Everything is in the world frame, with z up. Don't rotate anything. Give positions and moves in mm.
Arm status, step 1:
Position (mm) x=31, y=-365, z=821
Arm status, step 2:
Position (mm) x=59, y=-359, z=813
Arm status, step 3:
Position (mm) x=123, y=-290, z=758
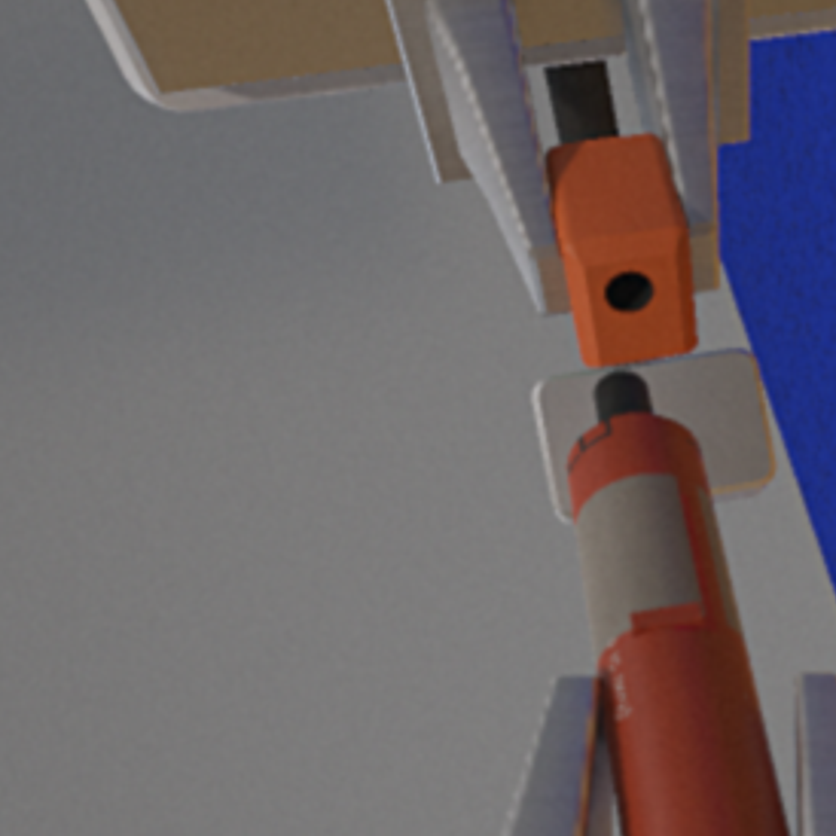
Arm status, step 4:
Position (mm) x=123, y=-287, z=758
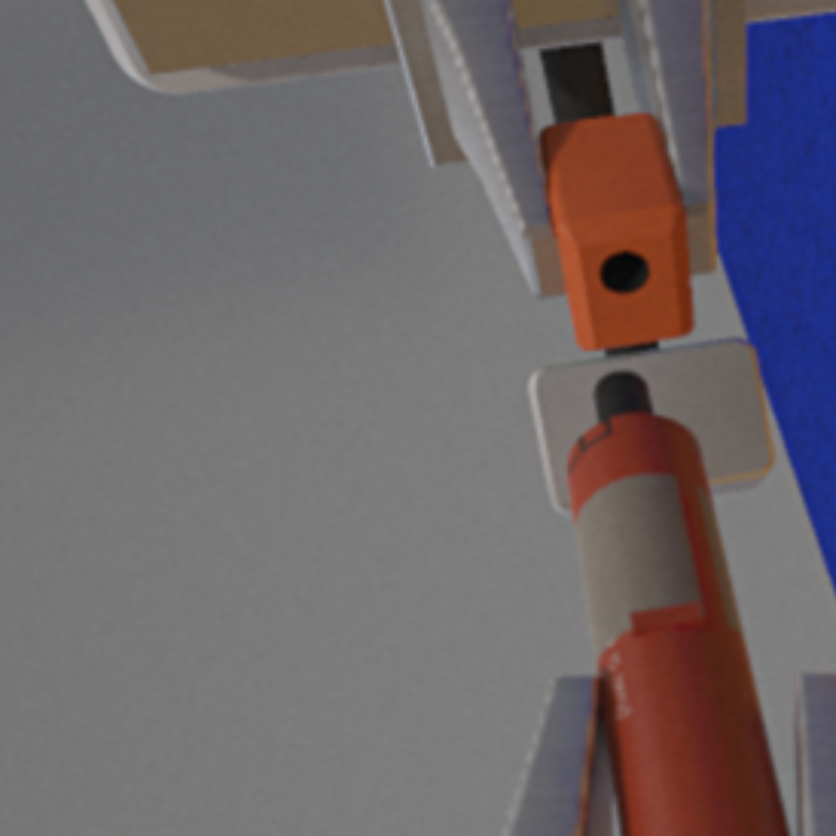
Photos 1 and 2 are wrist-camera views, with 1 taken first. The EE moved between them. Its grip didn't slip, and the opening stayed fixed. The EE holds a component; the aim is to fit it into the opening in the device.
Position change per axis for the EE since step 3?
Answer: x=0, y=3, z=0
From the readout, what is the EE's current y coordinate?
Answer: -287 mm
